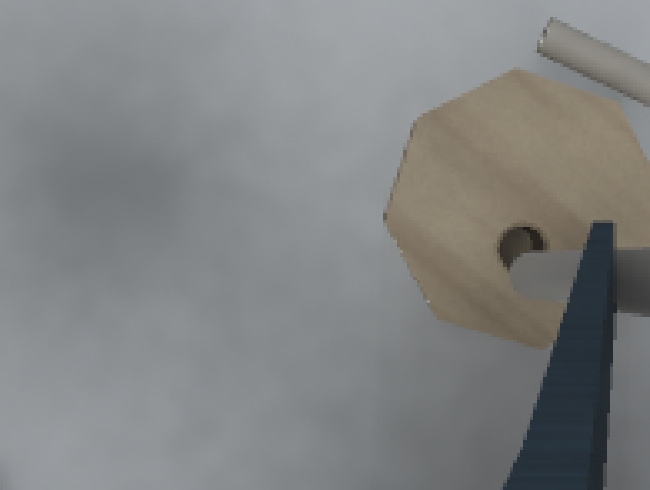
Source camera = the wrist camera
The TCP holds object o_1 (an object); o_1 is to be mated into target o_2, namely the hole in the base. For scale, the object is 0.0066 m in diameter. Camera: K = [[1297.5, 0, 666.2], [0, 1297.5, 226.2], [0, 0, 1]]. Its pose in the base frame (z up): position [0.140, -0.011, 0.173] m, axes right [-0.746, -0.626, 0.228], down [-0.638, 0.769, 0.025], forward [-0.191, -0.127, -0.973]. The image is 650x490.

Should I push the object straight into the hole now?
No. Tilt the object's rear end 2 deg left and 3 deg down in the image, pivoting on its leading end. Move the object 3.2 mm up in the image. Then guide it straight in.

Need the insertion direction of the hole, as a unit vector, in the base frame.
[0.00, 0.00, -1.00]

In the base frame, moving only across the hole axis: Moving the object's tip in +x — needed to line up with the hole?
yes

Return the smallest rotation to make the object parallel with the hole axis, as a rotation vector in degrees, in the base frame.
[-4, 0, 0]

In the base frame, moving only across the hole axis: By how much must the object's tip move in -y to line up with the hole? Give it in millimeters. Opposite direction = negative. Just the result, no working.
2.4
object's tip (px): [531, 275]
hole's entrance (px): [522, 249]
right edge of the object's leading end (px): [554, 274]
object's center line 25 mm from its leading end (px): [564, 276]
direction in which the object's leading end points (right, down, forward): [-0.27, 0.03, 0.96]
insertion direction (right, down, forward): [-0.23, -0.02, 0.97]

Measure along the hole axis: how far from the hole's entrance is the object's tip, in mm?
Hard to tell from nearly end-on: about 7 to 28 mm. A look from the side would help.
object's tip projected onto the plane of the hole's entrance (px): [523, 270]
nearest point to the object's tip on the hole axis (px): [531, 252]
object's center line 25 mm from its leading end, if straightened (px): [556, 287]
